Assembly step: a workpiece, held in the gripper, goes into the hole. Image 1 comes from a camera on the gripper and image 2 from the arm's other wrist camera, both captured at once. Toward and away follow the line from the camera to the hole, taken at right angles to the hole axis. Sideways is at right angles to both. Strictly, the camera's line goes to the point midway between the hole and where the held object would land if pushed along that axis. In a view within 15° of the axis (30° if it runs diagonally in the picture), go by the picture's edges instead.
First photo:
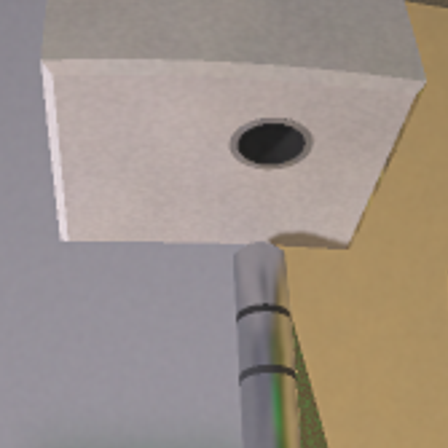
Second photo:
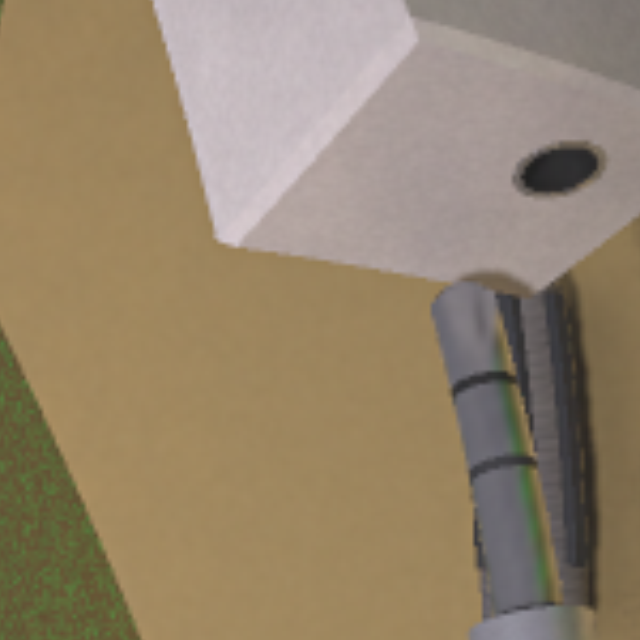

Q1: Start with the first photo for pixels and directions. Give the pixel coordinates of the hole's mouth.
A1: (271, 144)
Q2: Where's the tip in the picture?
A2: (258, 251)
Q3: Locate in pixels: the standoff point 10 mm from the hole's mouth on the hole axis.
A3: (279, 222)
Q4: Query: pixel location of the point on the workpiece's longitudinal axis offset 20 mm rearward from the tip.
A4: (269, 405)
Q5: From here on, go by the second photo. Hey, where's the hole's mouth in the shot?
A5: (560, 169)
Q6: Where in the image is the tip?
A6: (460, 293)
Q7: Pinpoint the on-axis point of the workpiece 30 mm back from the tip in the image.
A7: (531, 624)
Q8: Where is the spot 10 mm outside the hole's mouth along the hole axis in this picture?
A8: (596, 280)
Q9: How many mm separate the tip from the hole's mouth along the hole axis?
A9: 2 mm
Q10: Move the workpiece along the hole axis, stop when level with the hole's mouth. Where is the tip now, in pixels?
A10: (453, 271)
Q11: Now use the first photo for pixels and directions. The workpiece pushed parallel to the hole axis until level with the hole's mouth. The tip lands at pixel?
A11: (257, 236)
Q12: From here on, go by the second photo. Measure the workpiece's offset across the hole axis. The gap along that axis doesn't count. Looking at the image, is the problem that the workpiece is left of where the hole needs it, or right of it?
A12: It's left of it.
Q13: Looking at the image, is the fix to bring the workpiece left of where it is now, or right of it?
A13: The fix is to bring it right.
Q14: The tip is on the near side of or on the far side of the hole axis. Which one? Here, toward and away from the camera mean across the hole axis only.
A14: far side
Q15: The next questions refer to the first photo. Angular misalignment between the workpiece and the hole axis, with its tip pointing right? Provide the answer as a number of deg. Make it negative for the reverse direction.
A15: 0
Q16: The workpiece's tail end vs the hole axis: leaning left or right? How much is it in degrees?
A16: 0°
